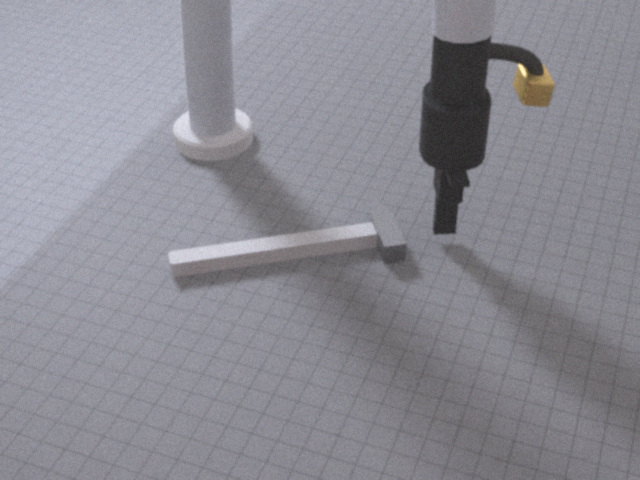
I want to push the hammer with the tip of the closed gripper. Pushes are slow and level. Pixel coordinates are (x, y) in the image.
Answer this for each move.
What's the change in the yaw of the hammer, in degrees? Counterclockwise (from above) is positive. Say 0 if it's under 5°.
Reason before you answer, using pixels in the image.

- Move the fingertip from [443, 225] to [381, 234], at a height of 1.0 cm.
Center of mass: [370, 234]
The line of the push goes through the center of mass.
That leaves almost no lever to turn it.
Answer: 0
